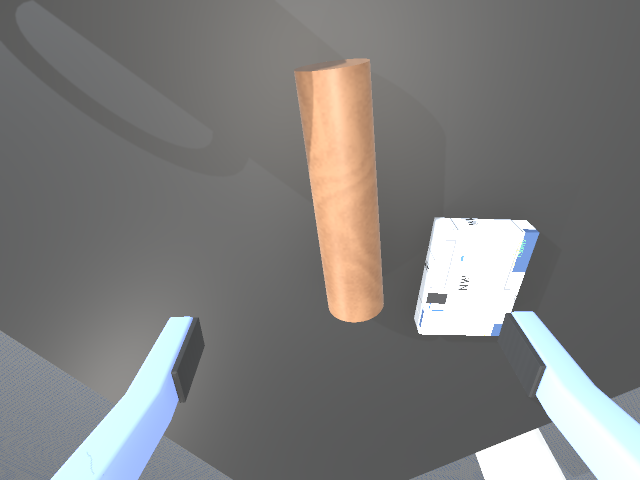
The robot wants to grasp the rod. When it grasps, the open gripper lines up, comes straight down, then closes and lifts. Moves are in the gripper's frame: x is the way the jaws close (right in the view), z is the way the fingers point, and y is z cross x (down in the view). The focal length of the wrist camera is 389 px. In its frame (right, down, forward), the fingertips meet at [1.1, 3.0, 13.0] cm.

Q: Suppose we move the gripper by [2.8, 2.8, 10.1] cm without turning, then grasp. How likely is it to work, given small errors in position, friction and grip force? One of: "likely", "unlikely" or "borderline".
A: unlikely

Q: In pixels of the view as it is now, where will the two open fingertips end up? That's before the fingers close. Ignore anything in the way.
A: [299, 246] and [467, 244]

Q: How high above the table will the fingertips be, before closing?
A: 2.7 cm
